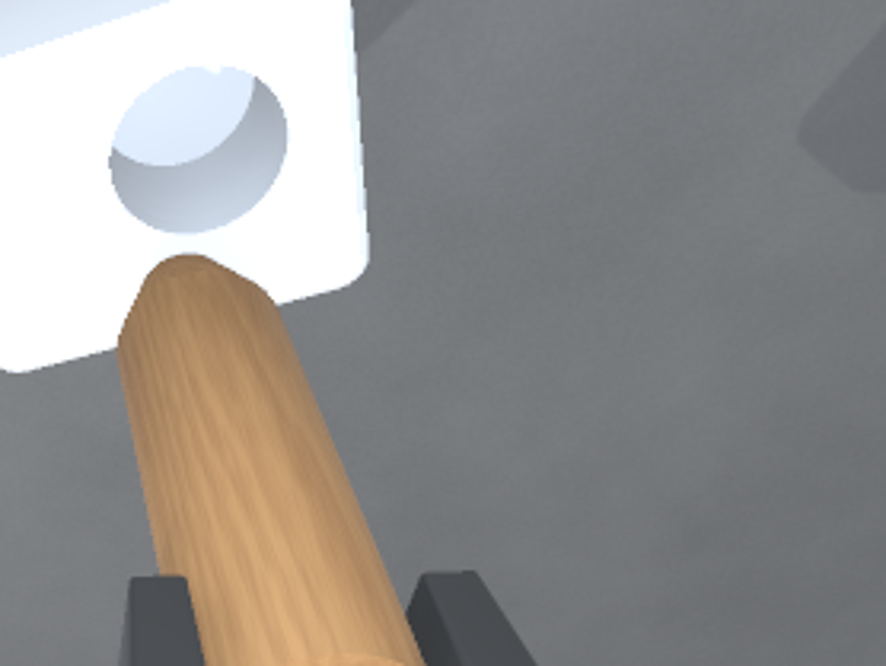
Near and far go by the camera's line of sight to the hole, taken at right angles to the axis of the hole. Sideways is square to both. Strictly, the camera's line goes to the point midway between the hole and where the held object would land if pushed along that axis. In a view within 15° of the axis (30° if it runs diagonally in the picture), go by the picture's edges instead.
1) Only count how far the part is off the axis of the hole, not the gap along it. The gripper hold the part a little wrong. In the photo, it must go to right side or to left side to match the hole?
Right side

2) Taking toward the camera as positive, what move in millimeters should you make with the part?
15.7 mm

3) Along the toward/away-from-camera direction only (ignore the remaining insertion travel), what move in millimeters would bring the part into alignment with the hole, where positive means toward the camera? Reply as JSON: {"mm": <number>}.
{"mm": 15.7}
